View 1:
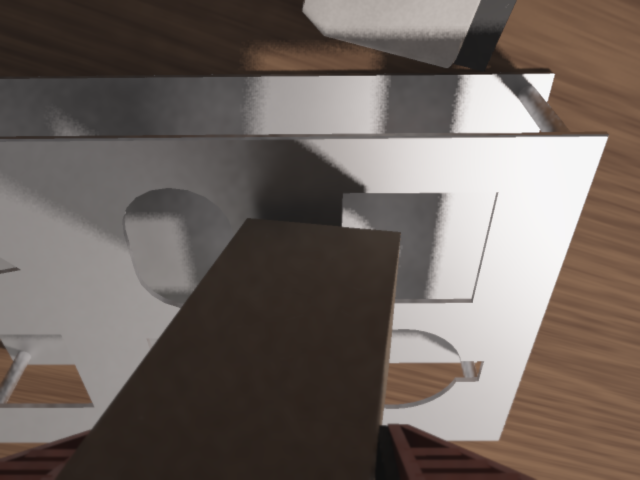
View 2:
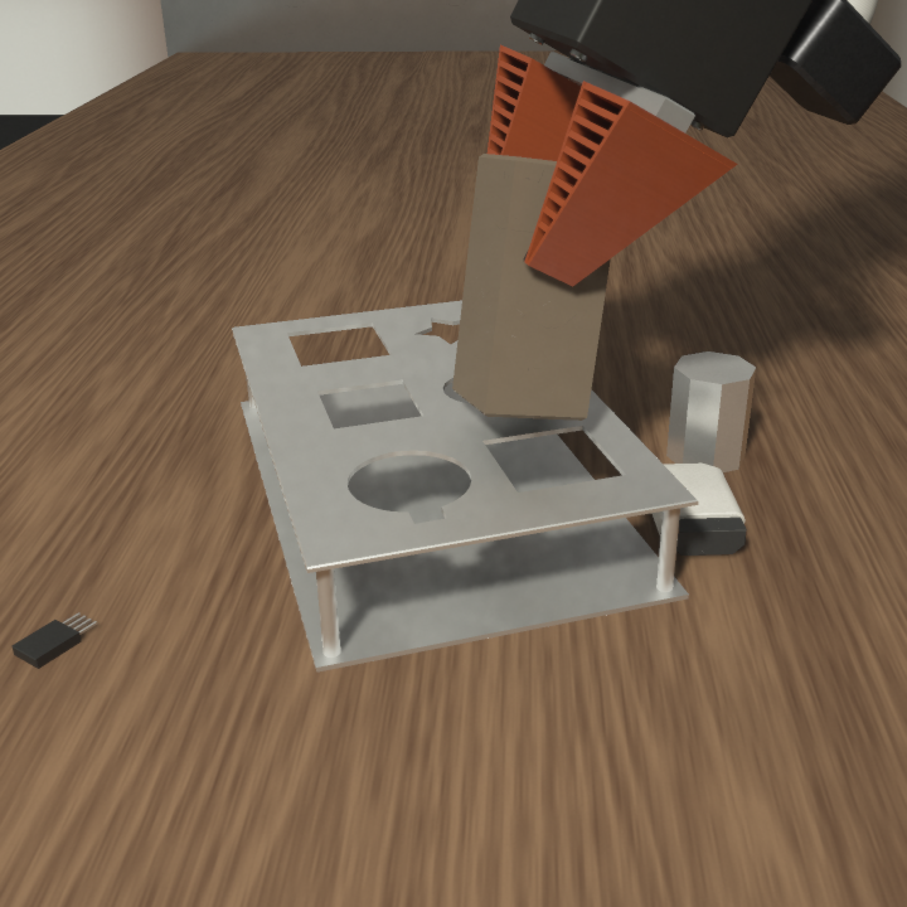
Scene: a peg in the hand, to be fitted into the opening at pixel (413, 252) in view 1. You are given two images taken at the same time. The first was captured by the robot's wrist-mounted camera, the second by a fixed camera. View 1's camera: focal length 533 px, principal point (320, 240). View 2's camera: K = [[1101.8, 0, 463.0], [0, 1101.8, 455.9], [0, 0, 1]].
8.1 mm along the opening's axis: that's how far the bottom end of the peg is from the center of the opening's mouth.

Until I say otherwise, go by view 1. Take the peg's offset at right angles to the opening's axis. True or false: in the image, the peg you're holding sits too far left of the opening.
True

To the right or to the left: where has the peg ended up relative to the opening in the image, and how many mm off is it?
To the left, 22.5 mm

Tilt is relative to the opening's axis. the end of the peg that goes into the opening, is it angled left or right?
right

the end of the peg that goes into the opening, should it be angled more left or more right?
left

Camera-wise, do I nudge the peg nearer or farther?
nearer

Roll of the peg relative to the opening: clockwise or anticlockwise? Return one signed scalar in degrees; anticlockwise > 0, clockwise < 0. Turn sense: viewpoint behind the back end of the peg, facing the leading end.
0

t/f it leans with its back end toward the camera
true

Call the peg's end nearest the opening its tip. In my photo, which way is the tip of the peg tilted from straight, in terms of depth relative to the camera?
Away from the camera
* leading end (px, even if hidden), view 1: (322, 287)
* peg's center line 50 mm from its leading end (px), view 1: (263, 458)
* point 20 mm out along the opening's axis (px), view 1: (425, 312)
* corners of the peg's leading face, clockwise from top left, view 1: (254, 220), (395, 234), (385, 350), (260, 334)
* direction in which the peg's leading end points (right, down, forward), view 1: [0.19, -0.45, 0.87]
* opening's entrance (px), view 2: (552, 457)
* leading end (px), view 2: (517, 406)
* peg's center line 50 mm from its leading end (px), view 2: (537, 252)
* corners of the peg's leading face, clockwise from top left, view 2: (456, 393), (544, 397), (581, 420), (486, 416)
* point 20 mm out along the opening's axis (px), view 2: (553, 399)
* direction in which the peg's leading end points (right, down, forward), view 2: [-0.11, 0.96, 0.26]
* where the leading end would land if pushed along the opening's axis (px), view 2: (517, 428)
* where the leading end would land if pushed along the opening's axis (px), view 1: (322, 265)

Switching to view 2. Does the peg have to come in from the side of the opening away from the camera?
Yes

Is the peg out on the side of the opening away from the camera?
Yes
